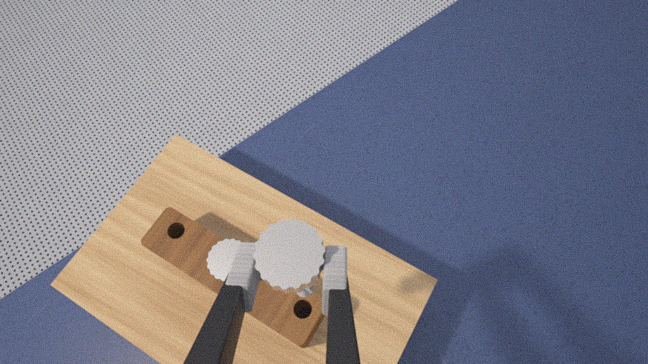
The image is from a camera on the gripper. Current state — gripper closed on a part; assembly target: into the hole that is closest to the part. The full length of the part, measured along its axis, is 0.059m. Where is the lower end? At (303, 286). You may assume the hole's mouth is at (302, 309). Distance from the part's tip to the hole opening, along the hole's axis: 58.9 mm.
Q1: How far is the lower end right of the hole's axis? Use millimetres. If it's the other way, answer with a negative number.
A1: +4.4

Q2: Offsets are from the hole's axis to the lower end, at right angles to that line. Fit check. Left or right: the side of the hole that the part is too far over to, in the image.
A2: Right

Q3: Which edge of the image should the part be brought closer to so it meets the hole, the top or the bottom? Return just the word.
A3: bottom

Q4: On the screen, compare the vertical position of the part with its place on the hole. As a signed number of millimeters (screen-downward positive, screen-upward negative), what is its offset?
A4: -2.7 mm

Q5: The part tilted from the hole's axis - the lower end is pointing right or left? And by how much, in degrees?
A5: right, 1.2°
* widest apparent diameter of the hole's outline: 19 px
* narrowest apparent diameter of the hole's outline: 19 px
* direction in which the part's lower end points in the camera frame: [0.04, 0.41, 0.91]
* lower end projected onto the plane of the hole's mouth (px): (310, 304)
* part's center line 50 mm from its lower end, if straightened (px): (294, 261)
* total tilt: 1.4°
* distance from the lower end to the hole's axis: 5.2 mm
